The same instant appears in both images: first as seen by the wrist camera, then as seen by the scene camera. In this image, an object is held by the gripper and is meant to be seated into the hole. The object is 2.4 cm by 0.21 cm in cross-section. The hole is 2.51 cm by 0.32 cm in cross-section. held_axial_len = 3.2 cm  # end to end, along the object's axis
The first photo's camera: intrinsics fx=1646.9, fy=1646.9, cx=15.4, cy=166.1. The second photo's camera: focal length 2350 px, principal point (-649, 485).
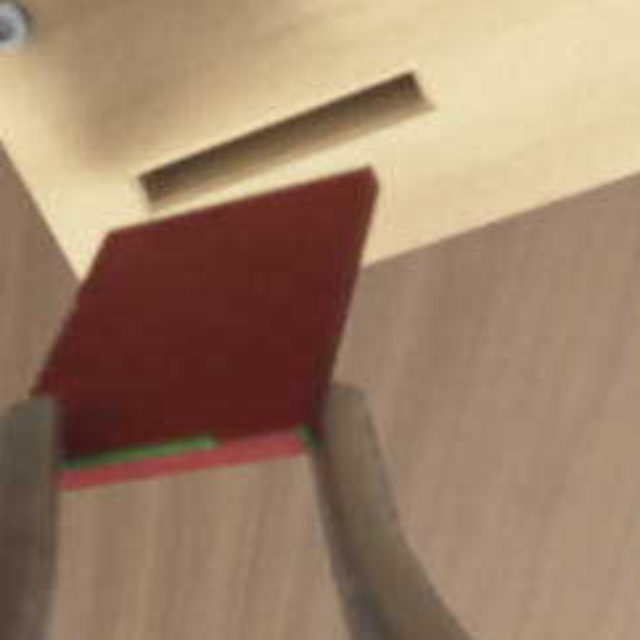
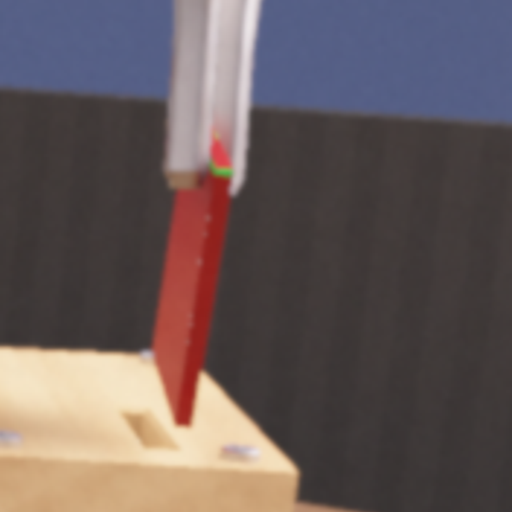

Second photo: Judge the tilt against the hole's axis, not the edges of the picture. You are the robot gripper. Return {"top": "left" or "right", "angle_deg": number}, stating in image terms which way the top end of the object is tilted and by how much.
{"top": "right", "angle_deg": 2.5}
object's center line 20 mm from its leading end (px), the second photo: (195, 237)
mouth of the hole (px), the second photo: (145, 427)
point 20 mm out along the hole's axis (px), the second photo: (162, 269)
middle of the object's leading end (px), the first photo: (238, 207)
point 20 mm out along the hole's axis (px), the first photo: (268, 266)
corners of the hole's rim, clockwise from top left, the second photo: (118, 406), (143, 407), (175, 449), (148, 447)
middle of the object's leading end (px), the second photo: (171, 392)

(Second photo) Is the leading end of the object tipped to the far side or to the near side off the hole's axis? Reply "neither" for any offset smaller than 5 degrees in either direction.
far side

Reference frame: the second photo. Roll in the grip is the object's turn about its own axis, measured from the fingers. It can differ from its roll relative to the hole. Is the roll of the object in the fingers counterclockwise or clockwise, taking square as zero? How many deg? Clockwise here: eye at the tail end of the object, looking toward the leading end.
21.4 degrees counterclockwise

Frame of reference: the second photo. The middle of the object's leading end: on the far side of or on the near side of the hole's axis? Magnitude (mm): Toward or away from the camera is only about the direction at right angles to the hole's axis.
4 mm to the near side

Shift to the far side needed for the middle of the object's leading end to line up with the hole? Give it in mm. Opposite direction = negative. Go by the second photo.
+4
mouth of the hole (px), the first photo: (277, 142)

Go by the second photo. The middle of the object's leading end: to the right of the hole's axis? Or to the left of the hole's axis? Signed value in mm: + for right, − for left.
+3

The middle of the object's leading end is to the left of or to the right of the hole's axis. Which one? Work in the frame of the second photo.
right
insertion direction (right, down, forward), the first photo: [0.17, -0.47, 0.87]
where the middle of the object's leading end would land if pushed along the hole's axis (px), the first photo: (242, 177)
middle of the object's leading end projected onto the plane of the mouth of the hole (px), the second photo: (166, 434)

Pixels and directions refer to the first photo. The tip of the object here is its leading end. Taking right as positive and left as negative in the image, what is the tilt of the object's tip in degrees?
8.6°

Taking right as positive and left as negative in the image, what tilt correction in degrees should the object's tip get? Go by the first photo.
-8.6°
